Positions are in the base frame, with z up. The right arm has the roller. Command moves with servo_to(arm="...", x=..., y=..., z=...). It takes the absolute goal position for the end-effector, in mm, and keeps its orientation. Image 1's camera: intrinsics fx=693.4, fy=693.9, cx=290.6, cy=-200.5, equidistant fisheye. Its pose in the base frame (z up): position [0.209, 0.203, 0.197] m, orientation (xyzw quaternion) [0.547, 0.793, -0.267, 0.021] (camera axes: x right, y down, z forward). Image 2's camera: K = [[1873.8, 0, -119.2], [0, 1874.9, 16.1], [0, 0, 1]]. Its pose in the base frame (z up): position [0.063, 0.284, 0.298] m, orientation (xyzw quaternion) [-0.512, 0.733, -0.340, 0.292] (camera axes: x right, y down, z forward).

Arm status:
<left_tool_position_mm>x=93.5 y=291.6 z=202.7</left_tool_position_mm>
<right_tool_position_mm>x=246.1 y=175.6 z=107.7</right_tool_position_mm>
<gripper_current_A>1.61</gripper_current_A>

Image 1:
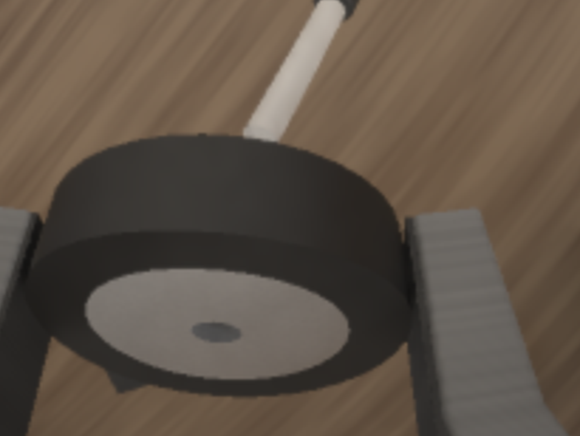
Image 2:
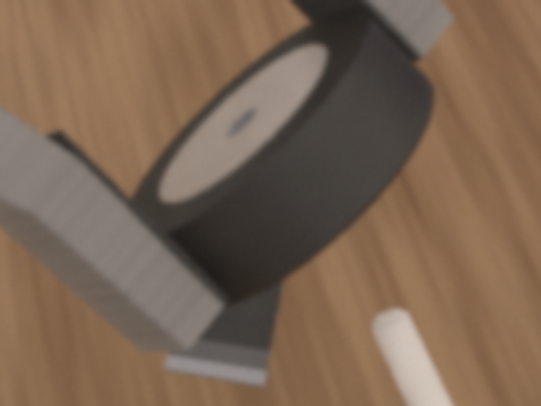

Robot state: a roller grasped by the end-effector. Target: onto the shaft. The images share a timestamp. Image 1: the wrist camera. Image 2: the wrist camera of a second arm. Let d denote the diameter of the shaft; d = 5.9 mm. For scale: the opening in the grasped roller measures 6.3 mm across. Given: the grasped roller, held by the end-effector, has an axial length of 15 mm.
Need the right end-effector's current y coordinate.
175.6
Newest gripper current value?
1.61 A
